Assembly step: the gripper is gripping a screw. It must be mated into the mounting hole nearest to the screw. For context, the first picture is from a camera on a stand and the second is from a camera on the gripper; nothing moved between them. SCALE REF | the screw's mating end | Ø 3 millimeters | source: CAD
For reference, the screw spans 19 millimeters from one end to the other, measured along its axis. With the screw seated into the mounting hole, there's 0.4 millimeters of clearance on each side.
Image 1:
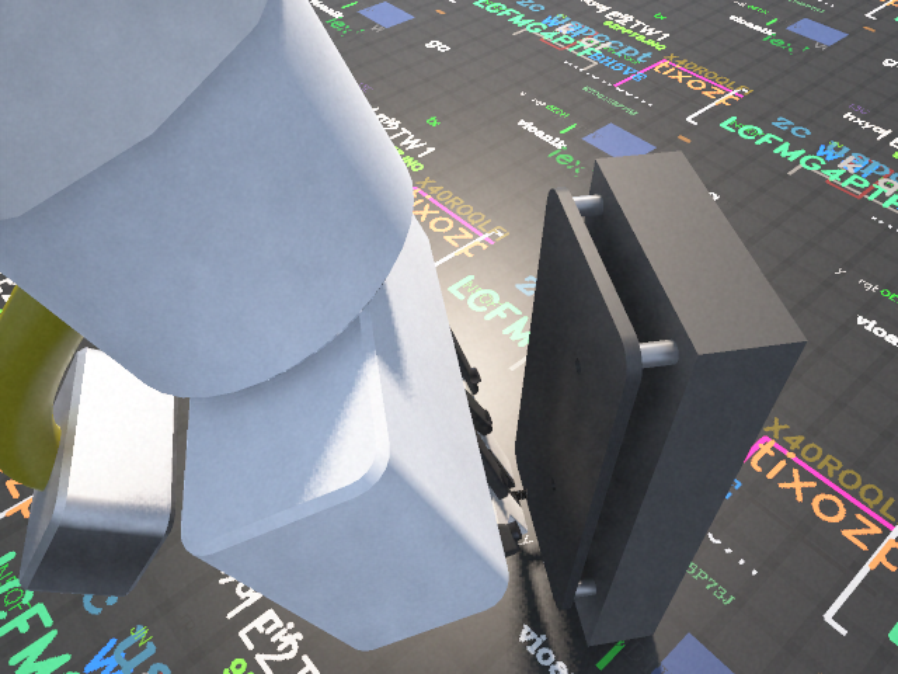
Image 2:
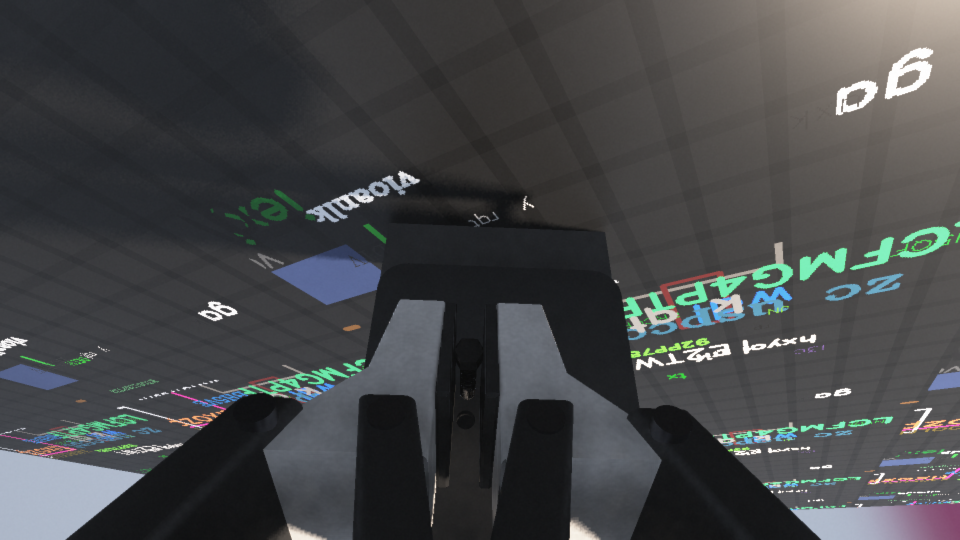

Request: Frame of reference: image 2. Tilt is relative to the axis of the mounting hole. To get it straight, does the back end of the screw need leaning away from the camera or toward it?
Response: Toward the camera

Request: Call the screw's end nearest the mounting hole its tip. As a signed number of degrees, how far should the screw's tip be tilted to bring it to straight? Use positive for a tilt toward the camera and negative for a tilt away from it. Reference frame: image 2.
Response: -2°

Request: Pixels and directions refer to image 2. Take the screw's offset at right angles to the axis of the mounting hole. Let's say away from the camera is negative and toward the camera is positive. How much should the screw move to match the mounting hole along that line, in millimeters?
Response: +3 mm

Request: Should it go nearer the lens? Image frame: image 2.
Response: Yes
